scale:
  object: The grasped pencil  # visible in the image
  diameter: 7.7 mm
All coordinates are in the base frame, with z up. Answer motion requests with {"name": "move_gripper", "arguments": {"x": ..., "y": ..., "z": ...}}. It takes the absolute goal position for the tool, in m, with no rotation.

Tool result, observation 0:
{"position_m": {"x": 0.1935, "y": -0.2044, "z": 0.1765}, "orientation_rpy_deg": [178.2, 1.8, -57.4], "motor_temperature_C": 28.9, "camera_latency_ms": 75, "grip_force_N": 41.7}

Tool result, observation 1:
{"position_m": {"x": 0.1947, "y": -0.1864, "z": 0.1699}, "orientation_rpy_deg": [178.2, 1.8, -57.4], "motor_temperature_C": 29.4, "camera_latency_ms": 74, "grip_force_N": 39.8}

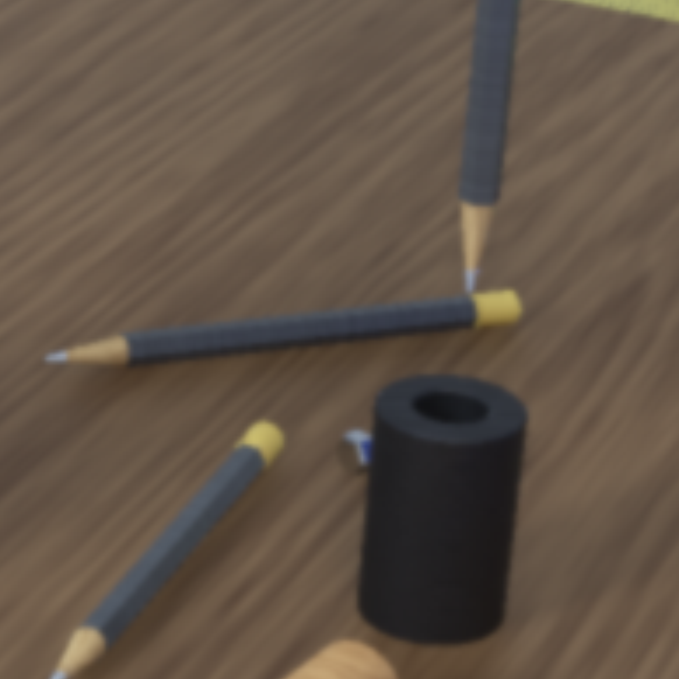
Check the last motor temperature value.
29.4 C

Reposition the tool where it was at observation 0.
{"name": "move_gripper", "arguments": {"x": 0.1935, "y": -0.2044, "z": 0.1765}}

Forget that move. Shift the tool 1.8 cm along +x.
{"name": "move_gripper", "arguments": {"x": 0.2127, "y": -0.1864, "z": 0.1699}}
